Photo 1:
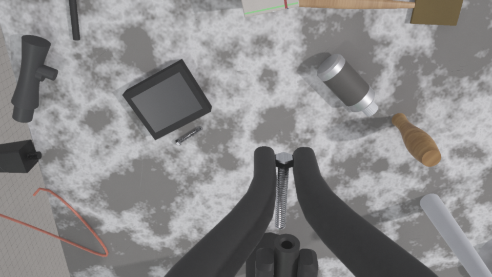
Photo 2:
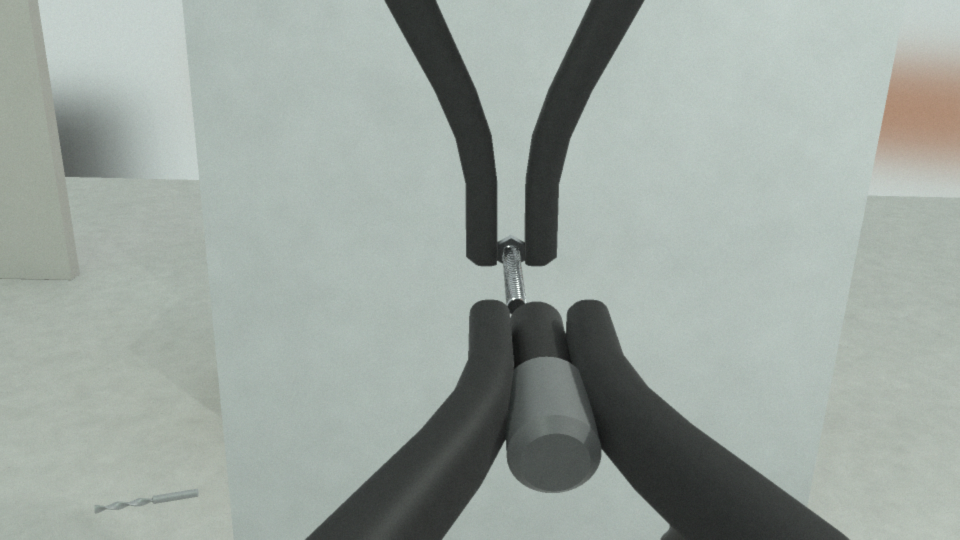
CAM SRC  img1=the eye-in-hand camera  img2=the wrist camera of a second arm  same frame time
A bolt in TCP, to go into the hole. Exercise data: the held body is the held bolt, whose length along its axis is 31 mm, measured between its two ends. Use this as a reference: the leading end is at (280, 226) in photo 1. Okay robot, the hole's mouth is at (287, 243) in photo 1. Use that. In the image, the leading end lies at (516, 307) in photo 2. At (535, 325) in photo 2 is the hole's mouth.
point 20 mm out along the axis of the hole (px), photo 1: (290, 202)
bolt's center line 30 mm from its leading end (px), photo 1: (284, 158)
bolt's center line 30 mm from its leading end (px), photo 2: (510, 249)
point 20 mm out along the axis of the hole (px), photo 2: (529, 280)
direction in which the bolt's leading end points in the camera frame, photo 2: [0.00, 0.39, -0.92]
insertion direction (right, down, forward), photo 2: [0.00, 0.40, -0.92]
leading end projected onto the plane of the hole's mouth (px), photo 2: (518, 327)
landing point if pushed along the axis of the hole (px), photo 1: (279, 242)
